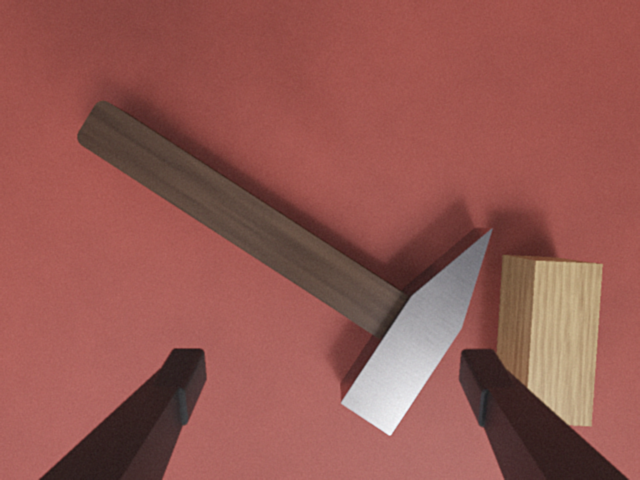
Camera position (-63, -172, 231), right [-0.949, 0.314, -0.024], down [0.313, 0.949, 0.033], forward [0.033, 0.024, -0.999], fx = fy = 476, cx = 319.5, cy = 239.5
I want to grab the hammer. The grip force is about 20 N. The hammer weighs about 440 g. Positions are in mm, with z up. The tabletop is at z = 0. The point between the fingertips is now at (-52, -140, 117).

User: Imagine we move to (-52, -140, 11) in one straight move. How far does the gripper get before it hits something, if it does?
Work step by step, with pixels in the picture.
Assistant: Path of the gripper's tip: (331, 364) to (331, 297)
Height above the table: 117 mm to 11 mm
After 91 mm, a finger hits the hammer at (418, 312).
Answer: About 91 mm

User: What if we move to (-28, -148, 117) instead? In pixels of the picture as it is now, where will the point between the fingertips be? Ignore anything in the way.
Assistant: (227, 365)

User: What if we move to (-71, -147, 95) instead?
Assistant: (386, 298)
